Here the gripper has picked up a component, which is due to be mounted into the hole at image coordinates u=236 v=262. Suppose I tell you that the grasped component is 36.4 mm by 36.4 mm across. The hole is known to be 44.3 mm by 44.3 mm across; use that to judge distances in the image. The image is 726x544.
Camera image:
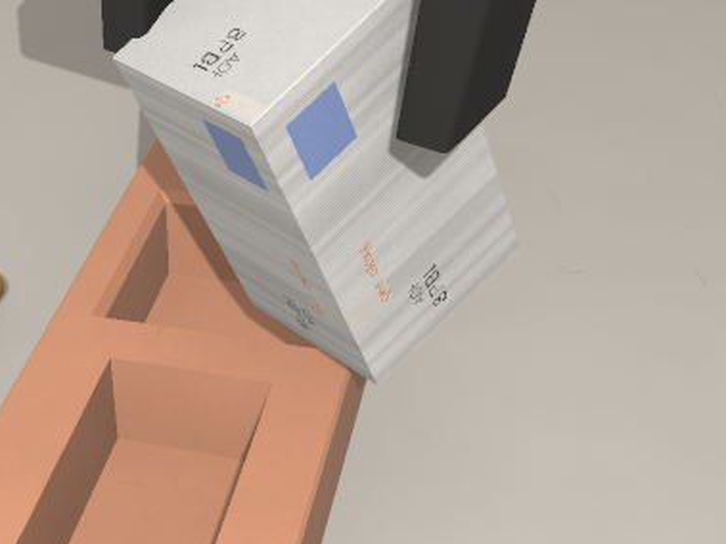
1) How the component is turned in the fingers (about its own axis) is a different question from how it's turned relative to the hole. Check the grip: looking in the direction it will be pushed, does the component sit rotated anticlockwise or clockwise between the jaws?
It sits rotated clockwise between the jaws.

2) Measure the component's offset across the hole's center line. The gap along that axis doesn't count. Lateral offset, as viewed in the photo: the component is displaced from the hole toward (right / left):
Right

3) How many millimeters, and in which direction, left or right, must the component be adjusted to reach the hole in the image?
29 mm, left

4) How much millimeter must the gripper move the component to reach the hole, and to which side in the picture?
29 mm to the left

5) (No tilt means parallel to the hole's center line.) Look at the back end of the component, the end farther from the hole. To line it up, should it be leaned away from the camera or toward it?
Away

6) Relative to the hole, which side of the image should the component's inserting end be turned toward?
Left

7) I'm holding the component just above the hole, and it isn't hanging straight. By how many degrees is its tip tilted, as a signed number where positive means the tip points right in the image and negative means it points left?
21°

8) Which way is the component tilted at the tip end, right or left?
Right

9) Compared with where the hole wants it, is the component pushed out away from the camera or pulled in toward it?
Pulled in
